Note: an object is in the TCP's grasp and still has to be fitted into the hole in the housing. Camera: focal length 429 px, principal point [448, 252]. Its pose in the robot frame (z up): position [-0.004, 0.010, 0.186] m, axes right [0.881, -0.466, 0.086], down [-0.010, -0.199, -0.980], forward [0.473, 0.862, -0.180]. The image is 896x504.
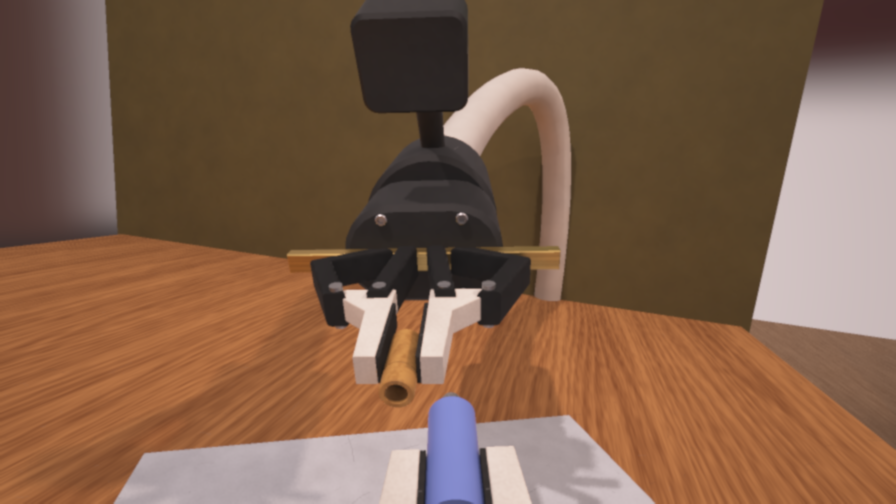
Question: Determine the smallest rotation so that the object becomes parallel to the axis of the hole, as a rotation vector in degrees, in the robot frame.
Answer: [2, -1, -3]
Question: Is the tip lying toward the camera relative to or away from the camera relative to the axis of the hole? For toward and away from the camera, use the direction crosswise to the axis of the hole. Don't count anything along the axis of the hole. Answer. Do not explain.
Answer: toward
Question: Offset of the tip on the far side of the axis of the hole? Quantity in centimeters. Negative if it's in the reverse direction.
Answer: -0.2
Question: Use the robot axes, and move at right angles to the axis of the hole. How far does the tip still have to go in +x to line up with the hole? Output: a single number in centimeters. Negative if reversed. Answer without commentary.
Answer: -1.2
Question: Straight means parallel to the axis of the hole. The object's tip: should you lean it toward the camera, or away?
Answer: toward
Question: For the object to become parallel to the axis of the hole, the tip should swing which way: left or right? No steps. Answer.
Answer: right
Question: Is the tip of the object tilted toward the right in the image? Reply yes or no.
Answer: no
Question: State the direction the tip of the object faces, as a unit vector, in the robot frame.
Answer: [0.43, 0.88, 0.17]
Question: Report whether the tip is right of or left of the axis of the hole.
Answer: right
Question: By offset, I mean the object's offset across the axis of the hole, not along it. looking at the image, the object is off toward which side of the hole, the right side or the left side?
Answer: the right side
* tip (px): [451, 399]
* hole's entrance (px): [396, 394]
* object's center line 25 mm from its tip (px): [453, 482]
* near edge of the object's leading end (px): [452, 392]
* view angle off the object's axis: 39 degrees
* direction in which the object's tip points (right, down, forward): [-0.02, -0.35, 0.94]
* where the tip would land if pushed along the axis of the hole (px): [451, 395]
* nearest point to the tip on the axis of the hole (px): [395, 397]
